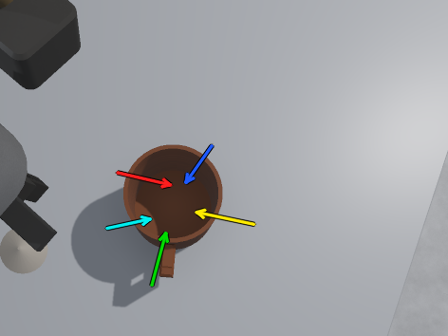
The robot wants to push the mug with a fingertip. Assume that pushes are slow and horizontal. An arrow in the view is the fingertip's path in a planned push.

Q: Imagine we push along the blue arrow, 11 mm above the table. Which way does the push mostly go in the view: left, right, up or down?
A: down

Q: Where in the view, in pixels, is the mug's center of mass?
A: (172, 208)

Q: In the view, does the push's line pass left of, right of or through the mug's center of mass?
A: Through it

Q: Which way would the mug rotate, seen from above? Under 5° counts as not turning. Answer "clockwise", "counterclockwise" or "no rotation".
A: no rotation
